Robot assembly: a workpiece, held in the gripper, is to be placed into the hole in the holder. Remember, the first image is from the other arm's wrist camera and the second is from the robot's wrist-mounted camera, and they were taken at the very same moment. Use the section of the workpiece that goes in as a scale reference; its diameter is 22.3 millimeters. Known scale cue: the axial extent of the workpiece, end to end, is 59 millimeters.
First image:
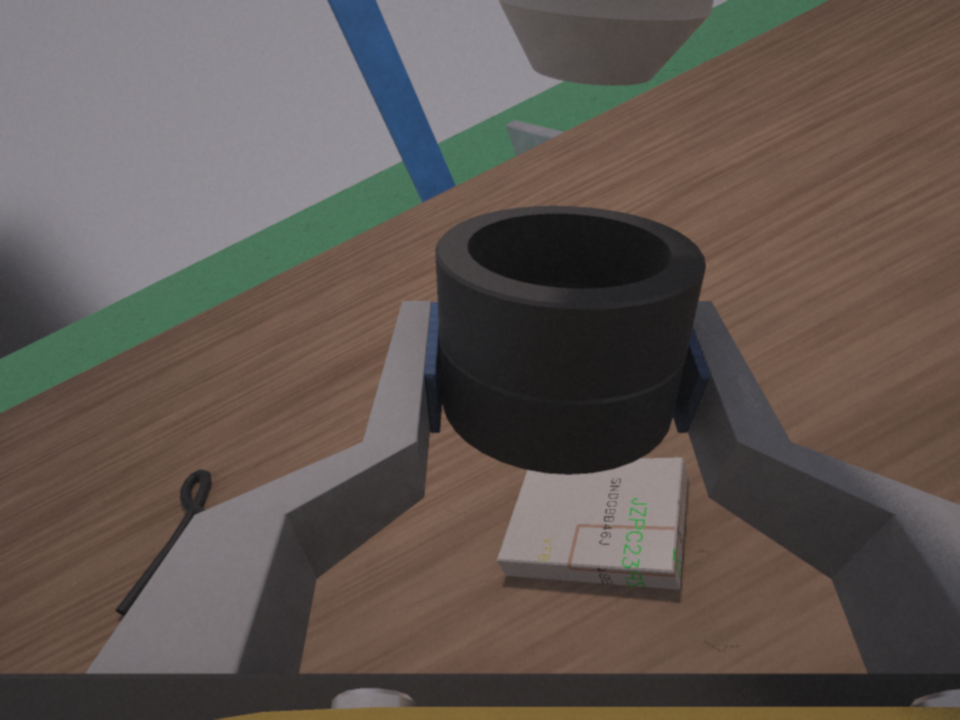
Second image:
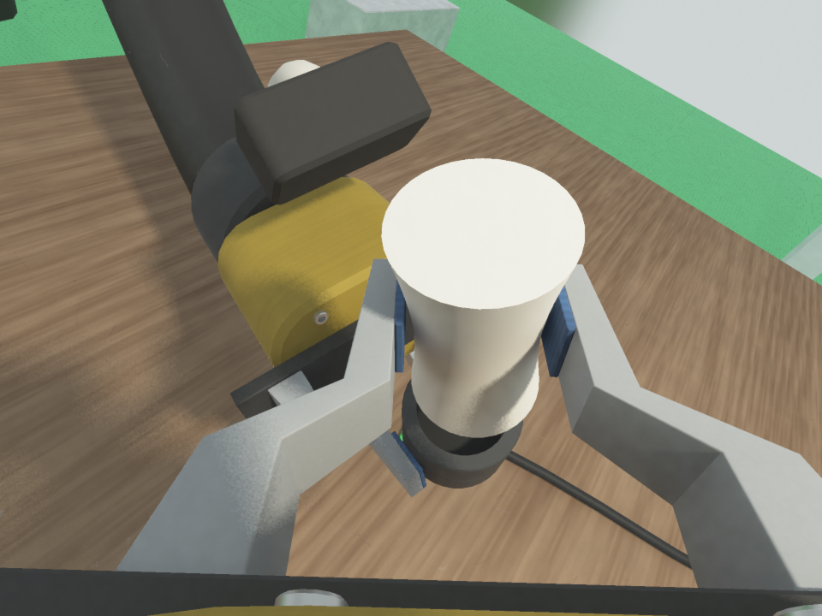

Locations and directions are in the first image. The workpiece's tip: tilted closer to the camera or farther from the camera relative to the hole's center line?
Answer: farther
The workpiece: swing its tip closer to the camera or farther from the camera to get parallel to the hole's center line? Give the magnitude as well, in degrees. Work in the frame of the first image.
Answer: 5° closer
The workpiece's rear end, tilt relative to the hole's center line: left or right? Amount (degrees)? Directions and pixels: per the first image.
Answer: 4° right
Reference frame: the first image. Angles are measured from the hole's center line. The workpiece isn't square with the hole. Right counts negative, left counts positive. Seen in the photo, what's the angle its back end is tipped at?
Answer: -4°
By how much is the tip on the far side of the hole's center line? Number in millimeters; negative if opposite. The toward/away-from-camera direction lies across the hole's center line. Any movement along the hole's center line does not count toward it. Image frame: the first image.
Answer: 3.3
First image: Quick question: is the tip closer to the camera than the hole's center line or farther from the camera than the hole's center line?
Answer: farther
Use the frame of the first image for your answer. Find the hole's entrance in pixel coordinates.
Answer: (567, 245)
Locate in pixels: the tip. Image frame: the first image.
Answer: (591, 71)
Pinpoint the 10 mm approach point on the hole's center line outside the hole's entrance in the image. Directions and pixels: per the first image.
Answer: (574, 164)
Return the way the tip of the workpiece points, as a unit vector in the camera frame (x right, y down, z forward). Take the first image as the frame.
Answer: [-0.05, 0.79, 0.61]
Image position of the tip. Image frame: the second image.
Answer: (473, 395)
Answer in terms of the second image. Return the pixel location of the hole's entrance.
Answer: (462, 408)
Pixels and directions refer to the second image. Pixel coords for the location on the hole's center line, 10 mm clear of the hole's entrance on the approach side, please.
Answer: (466, 395)
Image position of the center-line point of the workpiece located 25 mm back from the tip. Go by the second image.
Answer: (475, 344)
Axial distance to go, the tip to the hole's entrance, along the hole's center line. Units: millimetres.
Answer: 19.6 mm
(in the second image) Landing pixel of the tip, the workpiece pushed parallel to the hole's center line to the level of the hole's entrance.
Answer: (464, 420)
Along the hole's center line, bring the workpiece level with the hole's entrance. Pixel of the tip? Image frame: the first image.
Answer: (576, 236)
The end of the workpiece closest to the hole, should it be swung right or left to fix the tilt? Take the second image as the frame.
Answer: It should be swung left.
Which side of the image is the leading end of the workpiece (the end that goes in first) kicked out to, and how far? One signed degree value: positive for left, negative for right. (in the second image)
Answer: -6°
